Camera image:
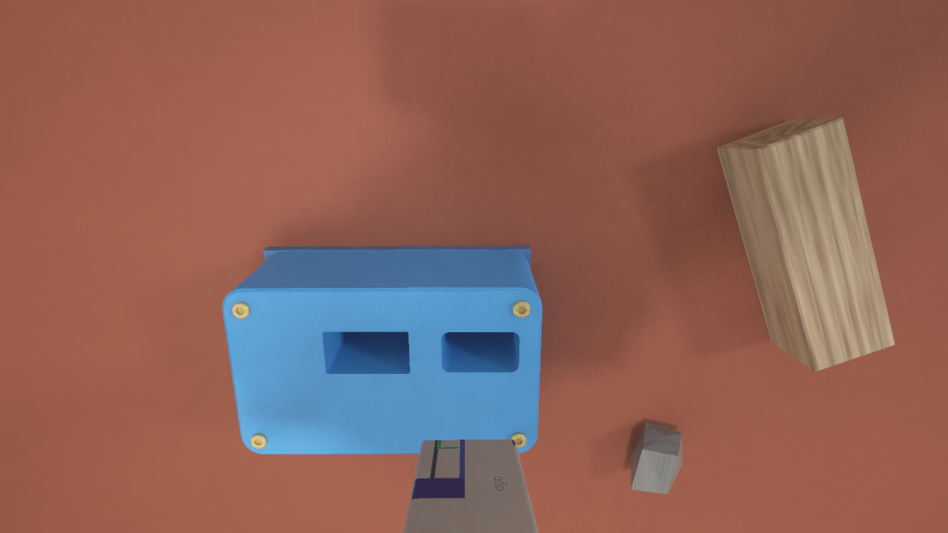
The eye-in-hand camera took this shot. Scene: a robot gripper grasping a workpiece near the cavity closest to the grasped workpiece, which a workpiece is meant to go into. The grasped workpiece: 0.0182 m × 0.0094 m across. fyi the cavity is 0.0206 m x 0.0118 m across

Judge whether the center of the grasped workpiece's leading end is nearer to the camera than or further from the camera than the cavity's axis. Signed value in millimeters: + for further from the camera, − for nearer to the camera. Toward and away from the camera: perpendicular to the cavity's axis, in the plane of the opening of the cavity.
2.0
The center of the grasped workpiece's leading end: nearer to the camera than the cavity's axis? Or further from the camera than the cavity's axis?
Further
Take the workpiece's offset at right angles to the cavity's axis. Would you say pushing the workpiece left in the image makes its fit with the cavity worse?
Yes
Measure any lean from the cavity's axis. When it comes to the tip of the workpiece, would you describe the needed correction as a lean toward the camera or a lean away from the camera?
Toward
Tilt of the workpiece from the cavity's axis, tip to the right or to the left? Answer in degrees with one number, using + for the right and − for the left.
-0.8
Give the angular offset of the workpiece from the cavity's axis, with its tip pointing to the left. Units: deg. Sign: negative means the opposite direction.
0.8
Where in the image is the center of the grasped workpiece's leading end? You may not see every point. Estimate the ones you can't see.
[468, 462]
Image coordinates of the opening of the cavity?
[480, 352]
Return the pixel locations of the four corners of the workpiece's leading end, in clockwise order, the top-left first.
[424, 442], [512, 441], [512, 482], [425, 483]
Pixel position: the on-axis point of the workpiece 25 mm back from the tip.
[470, 528]
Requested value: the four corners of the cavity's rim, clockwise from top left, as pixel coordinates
[441, 332], [519, 331], [518, 372], [441, 372]
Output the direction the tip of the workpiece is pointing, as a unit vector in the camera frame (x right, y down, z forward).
[-0.01, -0.05, 1.00]
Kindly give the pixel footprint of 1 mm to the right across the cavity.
3.8
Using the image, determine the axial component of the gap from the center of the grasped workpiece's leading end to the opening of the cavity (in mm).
43.1 mm
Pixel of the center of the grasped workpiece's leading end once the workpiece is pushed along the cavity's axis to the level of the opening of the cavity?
[469, 359]
